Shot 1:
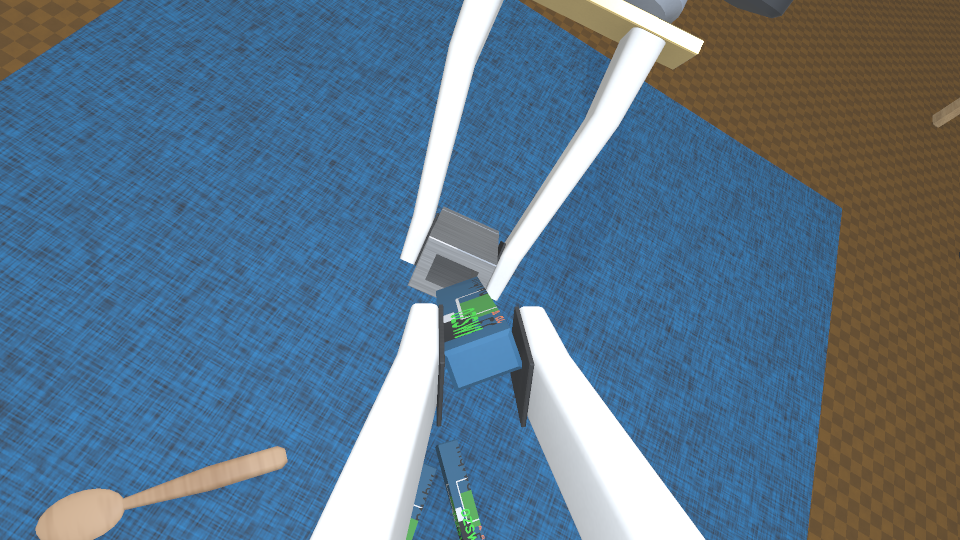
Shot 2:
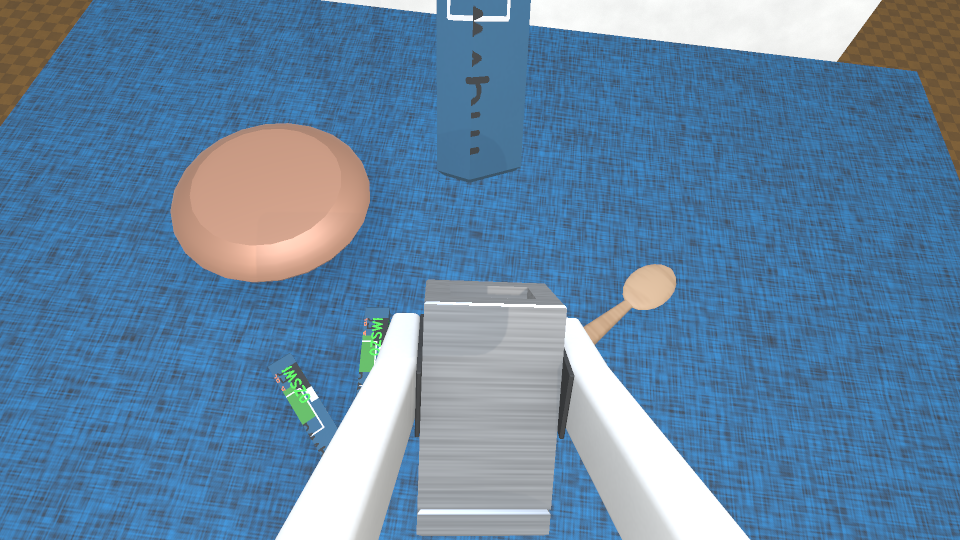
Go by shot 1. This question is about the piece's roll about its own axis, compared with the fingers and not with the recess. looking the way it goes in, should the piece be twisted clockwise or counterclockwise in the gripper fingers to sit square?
clockwise
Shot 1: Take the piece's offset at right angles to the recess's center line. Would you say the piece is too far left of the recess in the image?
No
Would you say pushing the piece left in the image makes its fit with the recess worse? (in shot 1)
No
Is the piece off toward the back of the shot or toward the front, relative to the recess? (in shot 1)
Toward the front
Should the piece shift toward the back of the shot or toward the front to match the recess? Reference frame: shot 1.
Toward the back
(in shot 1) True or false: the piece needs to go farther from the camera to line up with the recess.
True
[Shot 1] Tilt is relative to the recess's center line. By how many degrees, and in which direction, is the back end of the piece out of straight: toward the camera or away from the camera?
14°, toward the camera
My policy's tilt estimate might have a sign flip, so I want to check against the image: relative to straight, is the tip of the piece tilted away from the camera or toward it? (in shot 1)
The tip is tilted away from the camera.
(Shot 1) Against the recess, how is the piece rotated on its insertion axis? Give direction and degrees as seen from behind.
Anticlockwise 43°
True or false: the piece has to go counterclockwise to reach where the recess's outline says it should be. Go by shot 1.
False.
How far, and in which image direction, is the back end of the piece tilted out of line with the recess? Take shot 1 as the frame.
5° to the right
